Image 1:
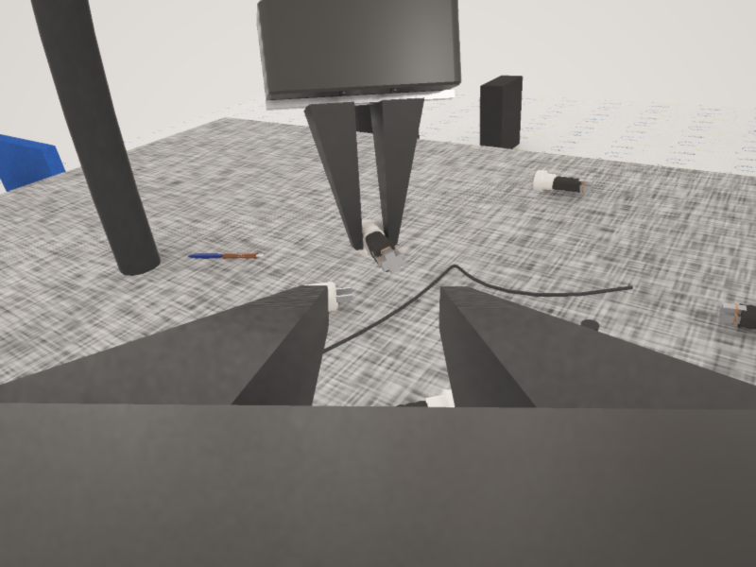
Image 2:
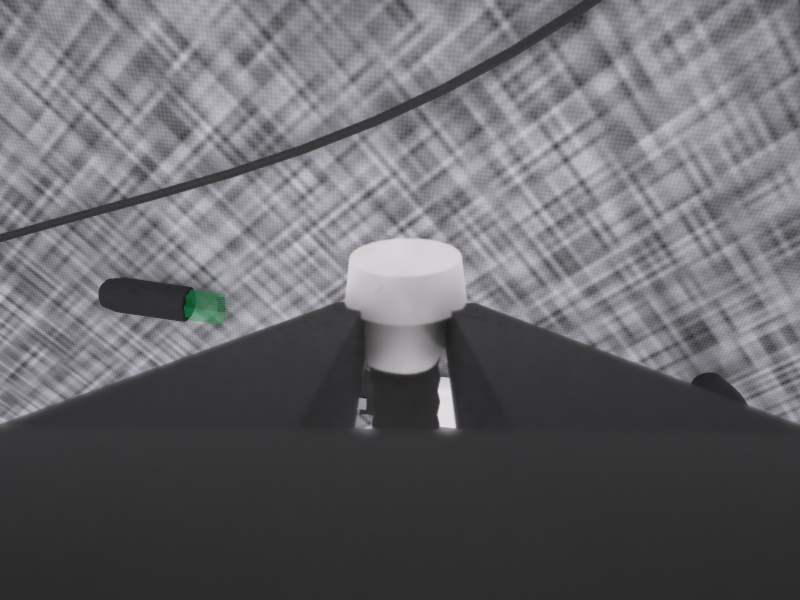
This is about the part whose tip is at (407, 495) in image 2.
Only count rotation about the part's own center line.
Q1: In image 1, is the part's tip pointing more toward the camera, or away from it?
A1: toward

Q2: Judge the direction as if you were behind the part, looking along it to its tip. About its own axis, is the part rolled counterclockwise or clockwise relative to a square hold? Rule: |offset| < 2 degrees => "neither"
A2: clockwise

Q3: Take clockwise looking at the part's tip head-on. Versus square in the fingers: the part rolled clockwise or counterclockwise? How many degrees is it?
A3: 18 degrees counterclockwise
